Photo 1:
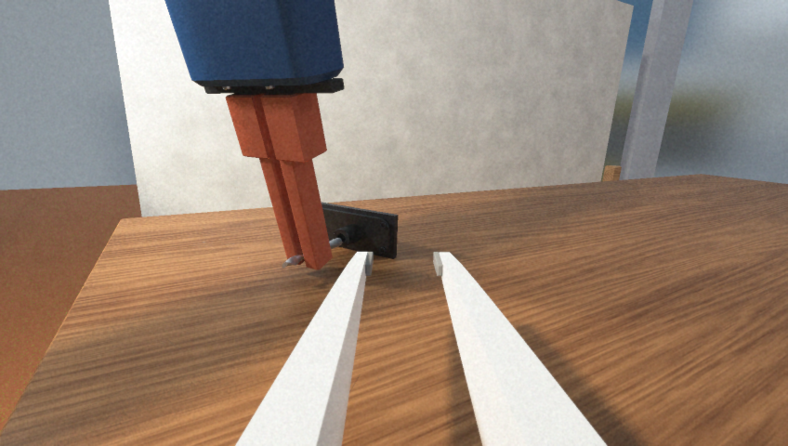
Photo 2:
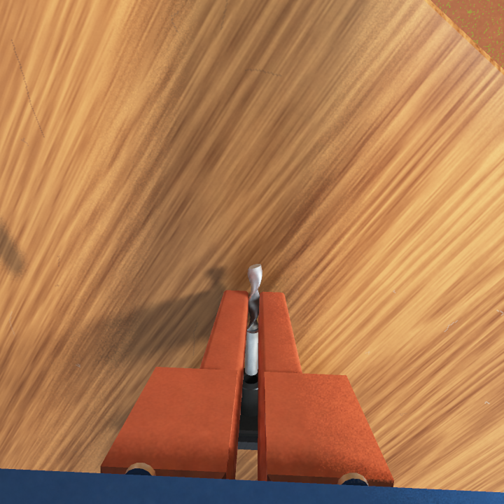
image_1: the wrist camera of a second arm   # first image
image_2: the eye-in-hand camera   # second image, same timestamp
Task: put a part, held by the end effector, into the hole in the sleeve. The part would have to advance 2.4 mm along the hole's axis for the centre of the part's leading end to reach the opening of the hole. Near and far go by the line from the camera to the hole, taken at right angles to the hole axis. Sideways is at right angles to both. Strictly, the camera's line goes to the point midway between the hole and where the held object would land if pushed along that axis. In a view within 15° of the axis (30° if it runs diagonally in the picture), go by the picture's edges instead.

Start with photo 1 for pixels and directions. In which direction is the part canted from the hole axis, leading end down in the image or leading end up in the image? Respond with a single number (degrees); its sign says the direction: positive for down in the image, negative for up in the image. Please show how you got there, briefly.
Leading end at [339, 241]
50 mm back along its center line: [298, 259]
If it were straight, that would be at [298, 259]
The difference has a component of 0.3 px up in the image
At about 1.38 px/mm, that's 0.3 / 1.38 = 0.2 mm
Its tail end leans asin(0.2 / 50) = 0° that way
Answer: 0
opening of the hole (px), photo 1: [341, 238]
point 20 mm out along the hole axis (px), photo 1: [326, 244]
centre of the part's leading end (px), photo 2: [251, 371]
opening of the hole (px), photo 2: [250, 377]
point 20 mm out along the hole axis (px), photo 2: [252, 348]
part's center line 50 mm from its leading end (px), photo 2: [254, 291]
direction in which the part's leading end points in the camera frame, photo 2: [-0.03, 0.90, 0.44]
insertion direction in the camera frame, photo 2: [-0.03, 0.90, 0.43]
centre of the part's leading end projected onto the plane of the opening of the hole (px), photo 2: [251, 375]
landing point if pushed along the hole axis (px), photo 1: [341, 240]
